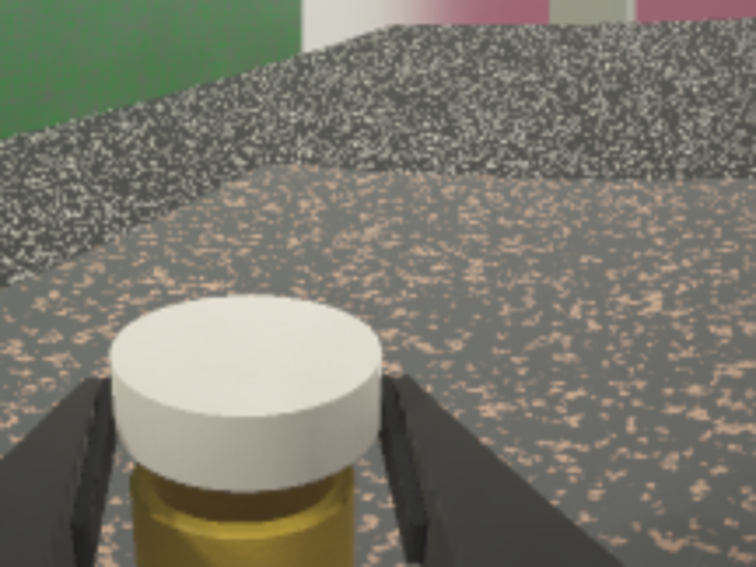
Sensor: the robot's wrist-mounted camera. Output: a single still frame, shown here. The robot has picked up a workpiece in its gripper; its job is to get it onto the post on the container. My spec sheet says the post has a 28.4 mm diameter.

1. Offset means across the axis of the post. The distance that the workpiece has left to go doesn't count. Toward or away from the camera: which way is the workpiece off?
Away from the camera
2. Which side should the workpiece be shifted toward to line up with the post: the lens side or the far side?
the lens side
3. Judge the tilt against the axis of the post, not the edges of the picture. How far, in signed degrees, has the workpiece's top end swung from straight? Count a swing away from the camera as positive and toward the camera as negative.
-2.9°
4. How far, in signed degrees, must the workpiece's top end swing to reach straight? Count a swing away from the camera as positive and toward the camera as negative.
+2.9°
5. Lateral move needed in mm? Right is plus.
-0.8 mm
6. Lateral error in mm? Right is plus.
0.8 mm
